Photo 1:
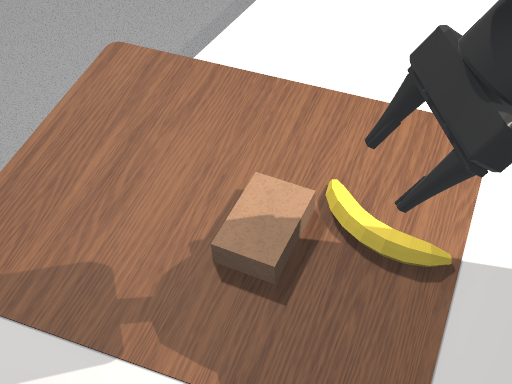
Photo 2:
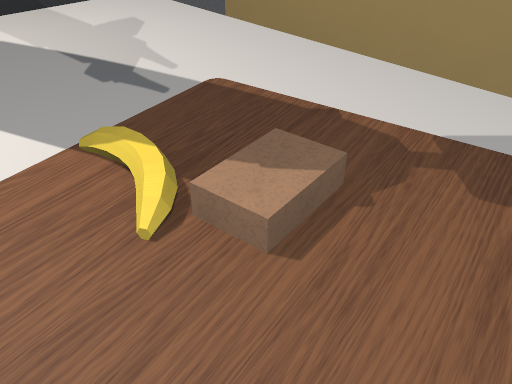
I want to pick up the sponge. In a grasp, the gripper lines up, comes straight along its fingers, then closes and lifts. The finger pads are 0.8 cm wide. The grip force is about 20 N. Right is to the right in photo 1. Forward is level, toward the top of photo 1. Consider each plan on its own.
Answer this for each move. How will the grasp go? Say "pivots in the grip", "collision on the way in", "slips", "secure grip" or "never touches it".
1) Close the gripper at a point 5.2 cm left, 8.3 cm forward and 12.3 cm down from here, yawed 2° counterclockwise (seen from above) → slips
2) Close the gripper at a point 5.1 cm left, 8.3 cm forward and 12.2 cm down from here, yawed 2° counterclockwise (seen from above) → slips
